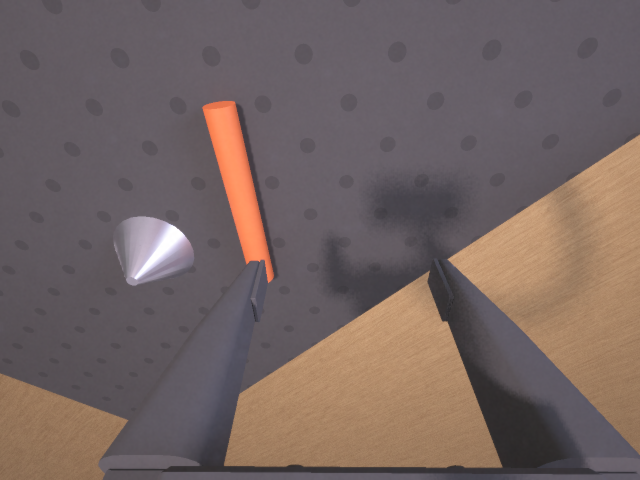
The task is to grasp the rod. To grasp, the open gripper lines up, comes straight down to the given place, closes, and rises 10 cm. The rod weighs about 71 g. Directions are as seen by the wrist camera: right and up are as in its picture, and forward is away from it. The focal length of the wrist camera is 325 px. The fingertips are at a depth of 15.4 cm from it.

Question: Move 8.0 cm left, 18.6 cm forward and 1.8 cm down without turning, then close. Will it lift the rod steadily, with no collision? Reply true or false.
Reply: true

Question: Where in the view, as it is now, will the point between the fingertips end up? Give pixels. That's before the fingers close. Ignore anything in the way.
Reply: (255, 270)

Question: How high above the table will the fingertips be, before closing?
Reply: 1.1 cm
